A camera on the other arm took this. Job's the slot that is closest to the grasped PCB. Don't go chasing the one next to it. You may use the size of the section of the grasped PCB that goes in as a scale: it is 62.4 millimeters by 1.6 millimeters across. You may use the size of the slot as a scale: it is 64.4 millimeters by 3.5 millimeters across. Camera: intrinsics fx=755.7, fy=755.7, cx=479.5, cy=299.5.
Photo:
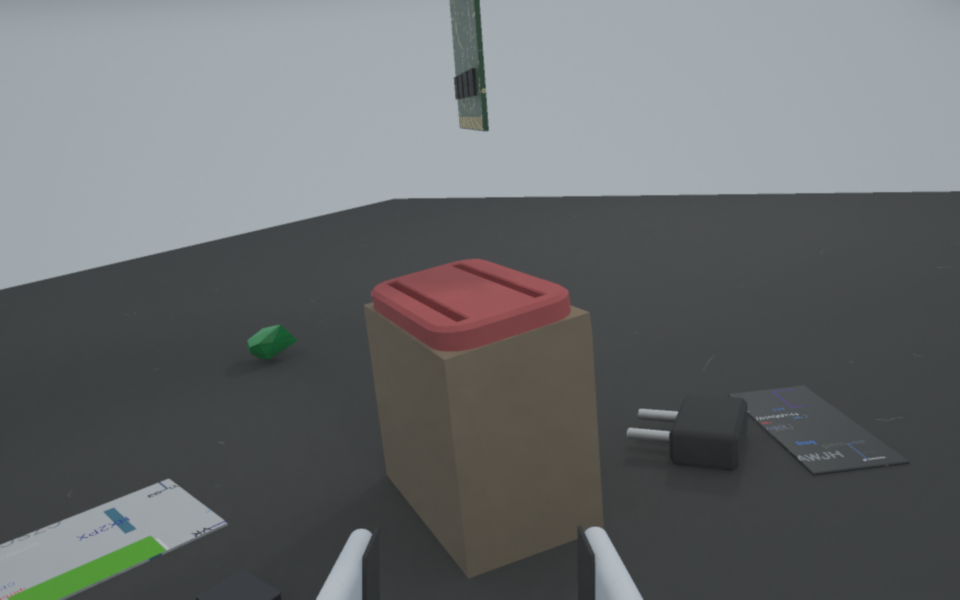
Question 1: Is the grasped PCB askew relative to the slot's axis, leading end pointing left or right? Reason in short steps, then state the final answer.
Leading end at x=472, y=129
30 mm back along its center line: x=464, y=30
If it were straight, that would be at x=455, y=31
The difference has a component of 9.3 px right
At about 3.23 px/mm, that's 9.3 / 3.23 = 2.9 mm
Its rear end leans asin(2.9 / 30) = 6° that way, so its leading end points left
Answer: Left
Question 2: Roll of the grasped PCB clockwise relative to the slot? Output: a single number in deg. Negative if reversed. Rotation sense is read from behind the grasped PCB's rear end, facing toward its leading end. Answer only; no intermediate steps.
17
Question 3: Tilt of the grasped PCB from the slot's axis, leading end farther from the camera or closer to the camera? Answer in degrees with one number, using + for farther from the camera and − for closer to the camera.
-2
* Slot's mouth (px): x=493, y=278
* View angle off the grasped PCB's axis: 89°
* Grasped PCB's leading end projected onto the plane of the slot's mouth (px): x=497, y=276
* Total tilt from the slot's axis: 6°
